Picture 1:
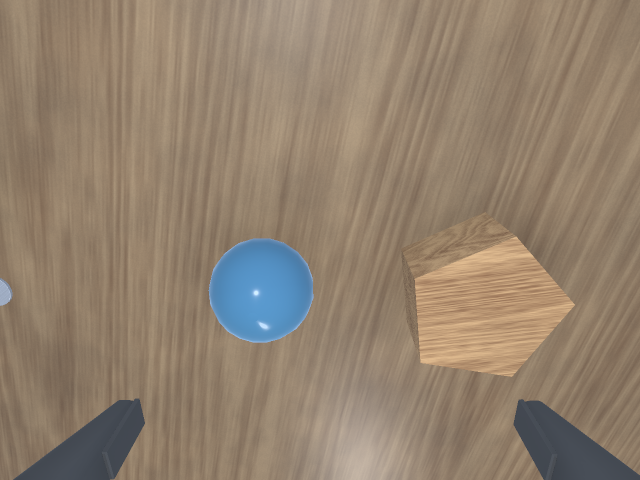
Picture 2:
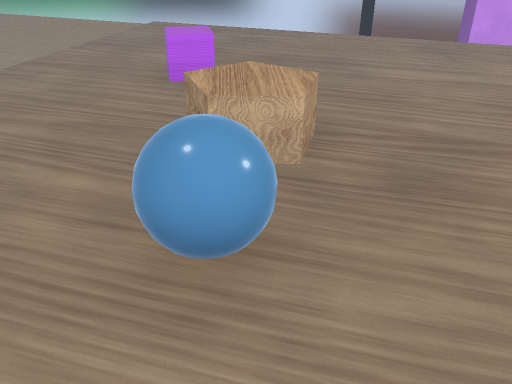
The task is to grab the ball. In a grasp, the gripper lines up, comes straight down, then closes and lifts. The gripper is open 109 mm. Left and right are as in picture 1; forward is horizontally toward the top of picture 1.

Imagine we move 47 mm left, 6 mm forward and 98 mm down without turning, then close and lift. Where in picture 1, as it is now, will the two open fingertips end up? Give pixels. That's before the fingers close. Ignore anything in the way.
(135, 258) and (342, 256)

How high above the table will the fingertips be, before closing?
30 mm

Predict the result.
It slips out as the fingers close.

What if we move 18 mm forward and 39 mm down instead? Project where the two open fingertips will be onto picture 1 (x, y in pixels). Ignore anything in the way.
(181, 292) and (476, 290)

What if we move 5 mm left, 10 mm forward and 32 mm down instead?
(162, 321) and (465, 320)

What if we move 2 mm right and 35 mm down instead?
(188, 340) and (478, 339)

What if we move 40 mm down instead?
(188, 331) and (468, 331)
